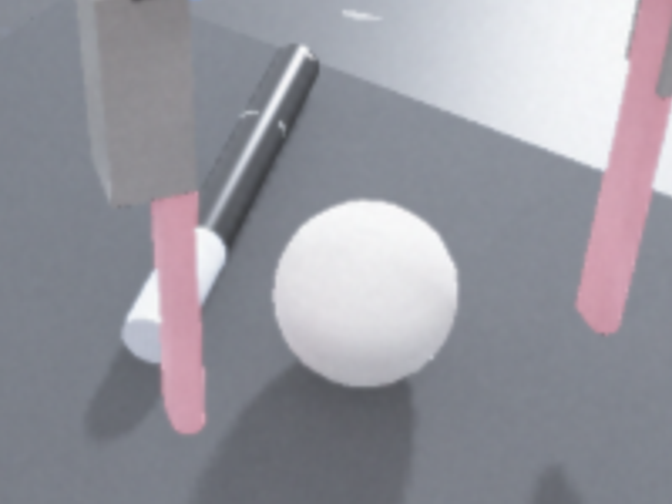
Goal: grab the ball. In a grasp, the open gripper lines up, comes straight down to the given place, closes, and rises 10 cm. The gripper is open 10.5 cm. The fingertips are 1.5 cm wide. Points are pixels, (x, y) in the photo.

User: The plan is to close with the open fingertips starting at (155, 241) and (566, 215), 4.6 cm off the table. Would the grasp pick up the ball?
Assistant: No
